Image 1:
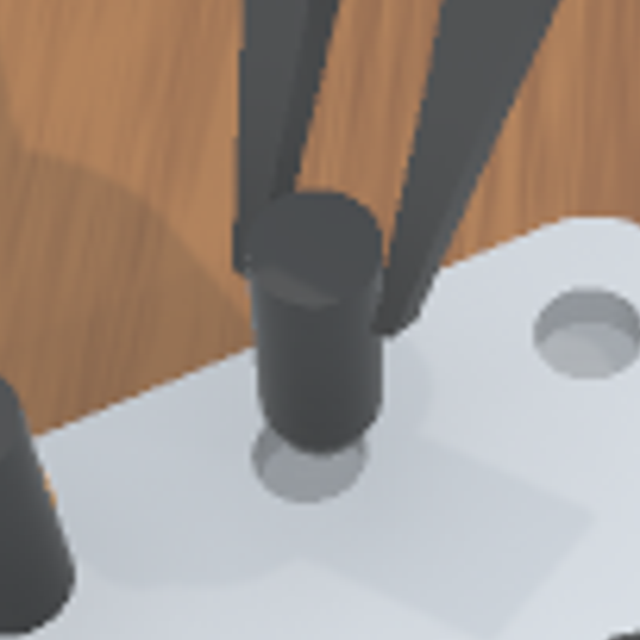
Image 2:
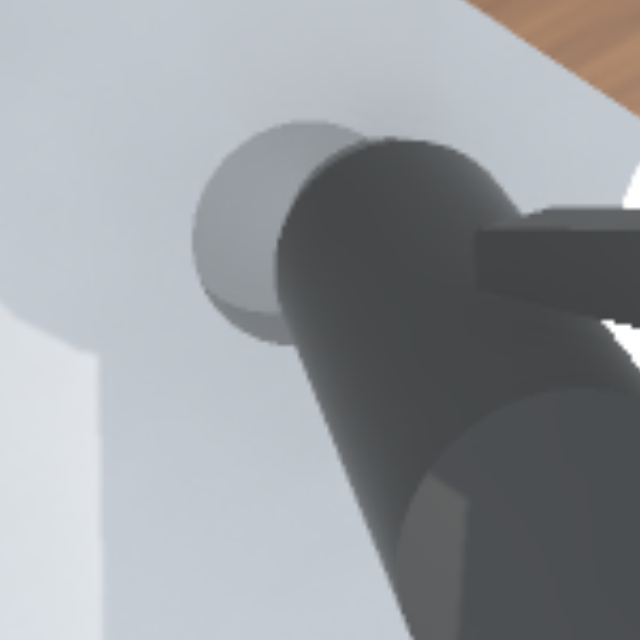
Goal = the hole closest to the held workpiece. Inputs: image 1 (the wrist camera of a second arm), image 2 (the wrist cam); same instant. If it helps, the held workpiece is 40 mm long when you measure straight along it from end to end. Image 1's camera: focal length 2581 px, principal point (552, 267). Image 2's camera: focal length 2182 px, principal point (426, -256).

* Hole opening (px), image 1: (309, 453)
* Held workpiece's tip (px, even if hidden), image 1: (322, 421)
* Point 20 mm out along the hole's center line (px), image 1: (293, 356)
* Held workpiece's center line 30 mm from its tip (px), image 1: (317, 294)
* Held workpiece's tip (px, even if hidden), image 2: (374, 218)
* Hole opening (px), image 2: (303, 233)
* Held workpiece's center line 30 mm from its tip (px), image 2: (503, 445)
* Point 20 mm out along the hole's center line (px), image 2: (392, 328)
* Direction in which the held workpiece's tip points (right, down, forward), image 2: [-0.21, -0.13, 0.97]
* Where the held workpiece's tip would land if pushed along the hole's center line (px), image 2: (371, 216)
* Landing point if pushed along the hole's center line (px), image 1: (322, 424)

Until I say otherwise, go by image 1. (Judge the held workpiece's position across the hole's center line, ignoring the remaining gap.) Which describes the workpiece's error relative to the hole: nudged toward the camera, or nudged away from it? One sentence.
It's nudged away from the camera.

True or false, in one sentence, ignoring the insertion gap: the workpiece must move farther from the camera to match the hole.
False, it must not move farther from the camera.

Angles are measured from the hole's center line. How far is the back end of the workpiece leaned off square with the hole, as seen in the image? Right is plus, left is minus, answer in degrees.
2.8°

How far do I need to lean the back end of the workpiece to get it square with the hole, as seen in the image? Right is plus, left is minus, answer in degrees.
-2.8°

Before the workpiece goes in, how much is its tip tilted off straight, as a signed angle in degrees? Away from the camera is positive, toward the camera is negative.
+6.5°
